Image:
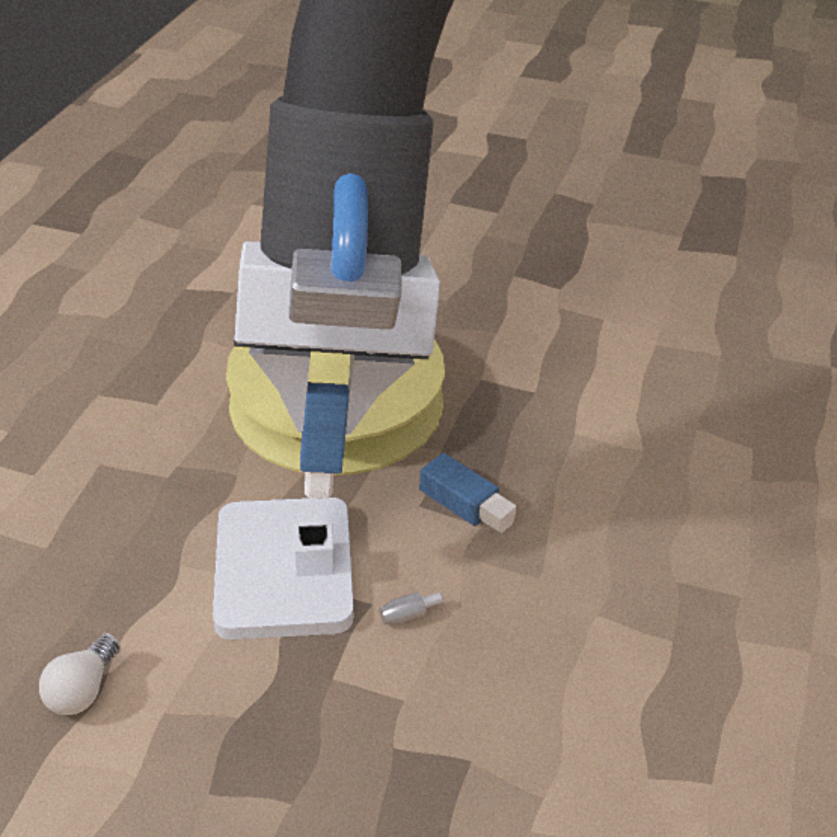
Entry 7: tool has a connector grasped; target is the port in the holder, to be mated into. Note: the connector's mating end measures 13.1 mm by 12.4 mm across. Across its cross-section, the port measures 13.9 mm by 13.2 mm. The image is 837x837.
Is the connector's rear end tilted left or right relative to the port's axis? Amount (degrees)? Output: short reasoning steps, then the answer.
Tip at (318, 493)
50 mm back along its center line: (327, 395)
If it were straight, that would be at (315, 415)
The difference has a component of 12.8 px right
At about 2.16 px/mm, that's 12.8 / 2.16 = 5.9 mm
Its rear end leans asin(5.9 / 50) = 7° that way, so its tip points left
Final answer: 7° right

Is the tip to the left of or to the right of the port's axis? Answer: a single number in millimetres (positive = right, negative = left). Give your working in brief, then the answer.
Tip at (318, 493), port at (313, 535)
Gap along the axis ≈ 28.4 mm
Pushed straight in, it lands at (319, 534)
Its miss has a component of 6.7 px right
Scale that way ≈ 2.03 px/mm
Offset = 6.7 / 2.03 = 3.3 mm
Final answer: 3.3

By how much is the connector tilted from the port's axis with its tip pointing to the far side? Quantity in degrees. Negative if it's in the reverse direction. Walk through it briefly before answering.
If it were straight, the connector would be seen about 45° from end-on
It's seen about 66° from end-on
Its rear end leans 66 - 45 = 21° to the far side, so its tip points to the near side
Final answer: -21

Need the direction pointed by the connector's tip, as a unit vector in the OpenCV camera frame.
[-0.10, 0.96, 0.25]

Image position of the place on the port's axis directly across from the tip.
(311, 494)

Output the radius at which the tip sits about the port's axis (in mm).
3.3
